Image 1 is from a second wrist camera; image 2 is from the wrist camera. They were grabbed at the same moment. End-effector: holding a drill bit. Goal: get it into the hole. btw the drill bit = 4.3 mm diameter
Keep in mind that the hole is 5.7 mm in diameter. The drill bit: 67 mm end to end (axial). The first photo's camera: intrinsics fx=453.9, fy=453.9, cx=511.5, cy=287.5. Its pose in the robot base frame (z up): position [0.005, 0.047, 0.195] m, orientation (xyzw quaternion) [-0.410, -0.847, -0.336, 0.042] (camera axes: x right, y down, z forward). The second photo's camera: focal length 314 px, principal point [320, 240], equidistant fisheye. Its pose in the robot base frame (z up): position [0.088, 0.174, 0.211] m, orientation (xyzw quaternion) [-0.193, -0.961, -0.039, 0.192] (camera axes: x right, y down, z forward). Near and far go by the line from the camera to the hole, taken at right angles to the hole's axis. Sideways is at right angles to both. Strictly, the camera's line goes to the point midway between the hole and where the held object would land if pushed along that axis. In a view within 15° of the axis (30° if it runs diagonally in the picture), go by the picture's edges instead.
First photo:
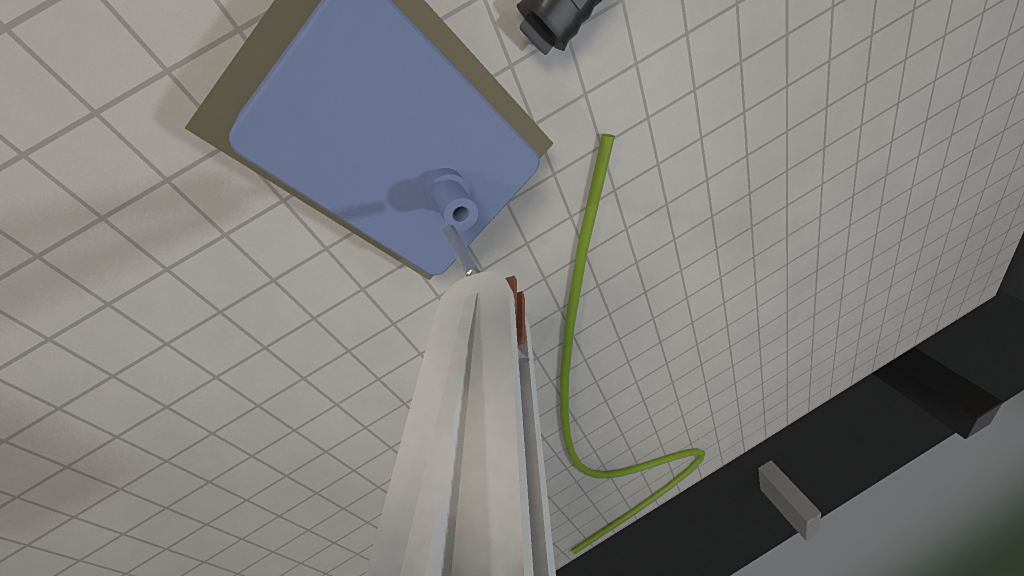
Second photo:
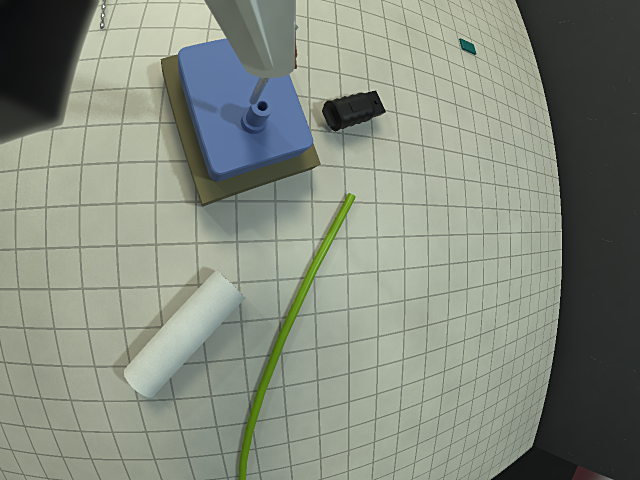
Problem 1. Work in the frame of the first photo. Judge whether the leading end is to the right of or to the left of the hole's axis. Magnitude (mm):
left, 6.2 mm

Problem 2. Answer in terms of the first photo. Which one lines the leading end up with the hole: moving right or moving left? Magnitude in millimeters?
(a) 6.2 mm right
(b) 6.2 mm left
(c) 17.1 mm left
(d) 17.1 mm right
a

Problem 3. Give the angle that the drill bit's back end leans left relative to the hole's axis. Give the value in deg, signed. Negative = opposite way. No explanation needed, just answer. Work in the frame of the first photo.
0

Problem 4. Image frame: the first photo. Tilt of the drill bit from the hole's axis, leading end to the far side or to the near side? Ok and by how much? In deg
0°
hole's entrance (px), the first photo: [461, 214]
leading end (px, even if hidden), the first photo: [448, 229]
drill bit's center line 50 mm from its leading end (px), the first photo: [496, 315]
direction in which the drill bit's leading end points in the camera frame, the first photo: [-0.35, -0.53, 0.77]
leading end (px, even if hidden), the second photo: [253, 101]
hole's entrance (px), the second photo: [262, 106]
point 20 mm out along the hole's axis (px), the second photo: [271, 90]
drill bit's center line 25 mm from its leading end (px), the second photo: [263, 79]
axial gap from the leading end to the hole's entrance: 4.9 mm
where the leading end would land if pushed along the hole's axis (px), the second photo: [251, 104]
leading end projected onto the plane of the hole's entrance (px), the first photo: [445, 223]

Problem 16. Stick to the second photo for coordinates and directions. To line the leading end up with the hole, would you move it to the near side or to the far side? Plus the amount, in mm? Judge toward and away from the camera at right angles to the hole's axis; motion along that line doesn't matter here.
far side, 2.3 mm

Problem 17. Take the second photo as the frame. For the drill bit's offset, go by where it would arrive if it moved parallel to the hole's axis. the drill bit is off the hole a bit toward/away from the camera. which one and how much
toward, 2.3 mm
